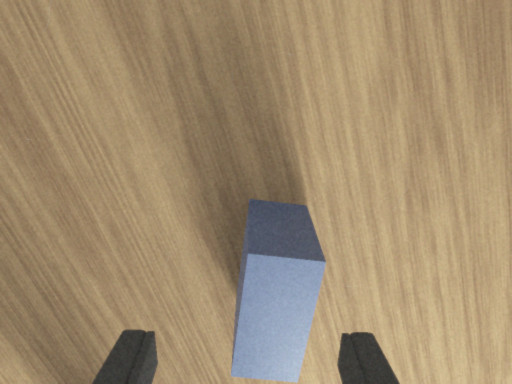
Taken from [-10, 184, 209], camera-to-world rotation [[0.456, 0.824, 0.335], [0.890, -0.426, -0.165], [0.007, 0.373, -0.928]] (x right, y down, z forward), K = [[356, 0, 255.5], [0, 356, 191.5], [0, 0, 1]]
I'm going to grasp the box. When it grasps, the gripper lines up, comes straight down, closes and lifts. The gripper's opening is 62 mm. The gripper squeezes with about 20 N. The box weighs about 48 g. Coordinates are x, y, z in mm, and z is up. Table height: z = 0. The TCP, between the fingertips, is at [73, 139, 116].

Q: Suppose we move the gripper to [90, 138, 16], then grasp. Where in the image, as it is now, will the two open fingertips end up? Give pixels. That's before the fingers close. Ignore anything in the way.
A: [211, 239] and [311, 241]

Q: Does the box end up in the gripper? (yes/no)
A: yes

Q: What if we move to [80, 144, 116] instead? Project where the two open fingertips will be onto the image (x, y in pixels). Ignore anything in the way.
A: [179, 356] and [358, 358]

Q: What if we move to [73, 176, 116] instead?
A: [252, 306] and [443, 309]

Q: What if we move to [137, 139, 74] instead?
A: [246, 367] and [367, 368]

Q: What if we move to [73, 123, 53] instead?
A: [162, 261] and [283, 262]

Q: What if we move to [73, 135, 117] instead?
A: [144, 352] and [327, 354]

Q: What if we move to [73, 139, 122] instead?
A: [152, 359] and [342, 361]
